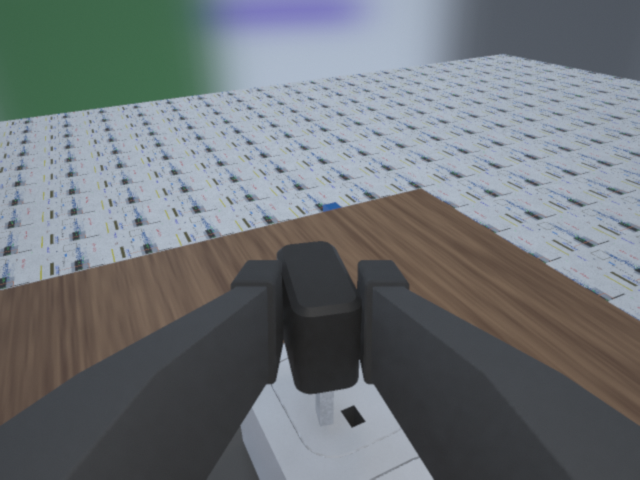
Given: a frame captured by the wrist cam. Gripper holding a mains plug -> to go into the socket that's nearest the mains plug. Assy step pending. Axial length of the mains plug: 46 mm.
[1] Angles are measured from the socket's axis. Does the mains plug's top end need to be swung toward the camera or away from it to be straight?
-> The top end needs to be swung toward the camera.
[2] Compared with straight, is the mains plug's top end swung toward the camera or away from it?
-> The top end is swung away from the camera.
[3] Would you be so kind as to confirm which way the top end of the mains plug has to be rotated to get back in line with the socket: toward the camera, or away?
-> Toward
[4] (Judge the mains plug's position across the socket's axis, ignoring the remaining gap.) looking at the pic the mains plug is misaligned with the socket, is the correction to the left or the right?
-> to the right
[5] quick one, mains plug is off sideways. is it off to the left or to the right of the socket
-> to the left
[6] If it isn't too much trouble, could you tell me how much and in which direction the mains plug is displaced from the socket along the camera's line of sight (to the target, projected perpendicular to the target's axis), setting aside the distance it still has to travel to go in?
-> 1.4 mm toward the camera
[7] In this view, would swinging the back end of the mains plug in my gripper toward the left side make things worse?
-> No
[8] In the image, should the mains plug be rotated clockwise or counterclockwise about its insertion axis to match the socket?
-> counterclockwise
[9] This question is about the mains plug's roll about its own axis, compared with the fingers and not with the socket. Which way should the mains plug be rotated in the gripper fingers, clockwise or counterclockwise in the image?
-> Clockwise
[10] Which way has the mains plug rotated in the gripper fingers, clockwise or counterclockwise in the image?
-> Counterclockwise
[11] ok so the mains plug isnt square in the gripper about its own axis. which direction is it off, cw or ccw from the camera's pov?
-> ccw
